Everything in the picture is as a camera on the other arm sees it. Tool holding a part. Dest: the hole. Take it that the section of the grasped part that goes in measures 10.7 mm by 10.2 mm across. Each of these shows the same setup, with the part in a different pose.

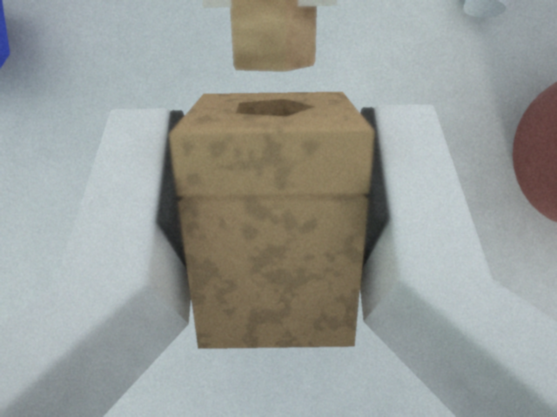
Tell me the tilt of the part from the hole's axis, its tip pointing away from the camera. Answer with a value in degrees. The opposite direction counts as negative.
0
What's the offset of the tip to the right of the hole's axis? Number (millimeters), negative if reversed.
0
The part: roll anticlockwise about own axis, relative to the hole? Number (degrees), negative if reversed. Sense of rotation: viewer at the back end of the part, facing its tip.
0

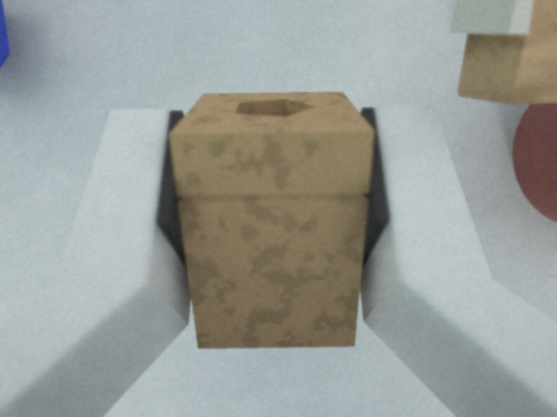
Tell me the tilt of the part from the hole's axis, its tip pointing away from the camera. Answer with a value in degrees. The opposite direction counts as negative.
-2
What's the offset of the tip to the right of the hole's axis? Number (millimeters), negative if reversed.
28

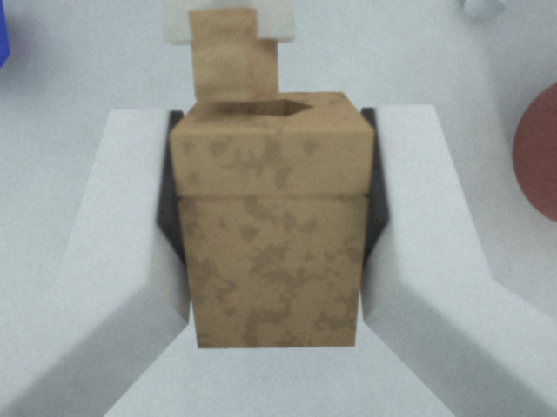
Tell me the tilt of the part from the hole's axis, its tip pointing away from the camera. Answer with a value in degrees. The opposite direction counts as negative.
-9
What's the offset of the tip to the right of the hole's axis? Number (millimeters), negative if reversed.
-5
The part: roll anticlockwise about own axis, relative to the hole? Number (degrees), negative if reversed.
3
